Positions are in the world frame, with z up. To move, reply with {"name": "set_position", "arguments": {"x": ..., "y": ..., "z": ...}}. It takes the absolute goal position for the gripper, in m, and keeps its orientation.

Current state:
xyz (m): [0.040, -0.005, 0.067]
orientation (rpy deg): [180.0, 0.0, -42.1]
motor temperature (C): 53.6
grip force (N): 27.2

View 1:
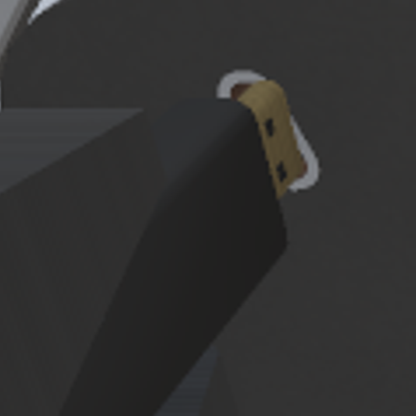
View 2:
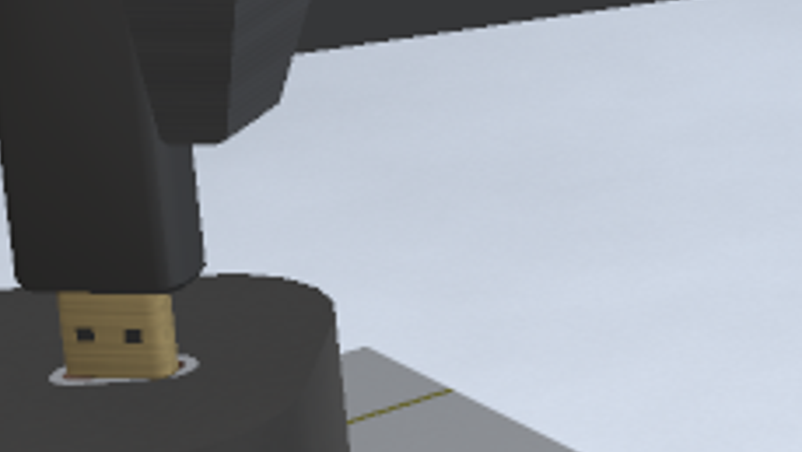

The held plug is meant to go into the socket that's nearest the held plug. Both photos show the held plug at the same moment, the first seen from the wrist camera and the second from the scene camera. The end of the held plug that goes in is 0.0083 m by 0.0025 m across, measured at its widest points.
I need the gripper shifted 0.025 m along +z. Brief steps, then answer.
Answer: Now at [0.040, -0.005, 0.067]
Move by [0.000, 0.000, 0.025]
x: 0.040 + 0.000 = 0.040
y: -0.005 + 0.000 = -0.005
z: 0.067 + 0.025 = 0.092
So: {"name": "set_position", "arguments": {"x": 0.040, "y": -0.005, "z": 0.092}}
